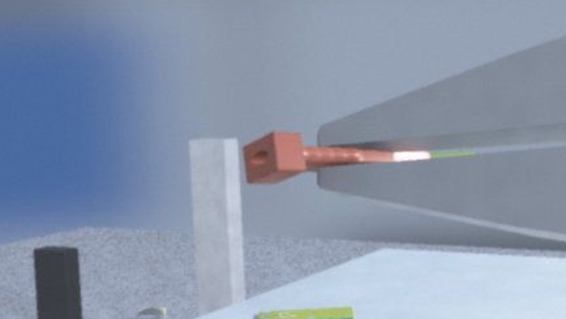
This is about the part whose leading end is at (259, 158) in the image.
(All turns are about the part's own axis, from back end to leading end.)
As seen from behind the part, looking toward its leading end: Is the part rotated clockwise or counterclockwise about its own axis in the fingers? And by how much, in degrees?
6 degrees clockwise
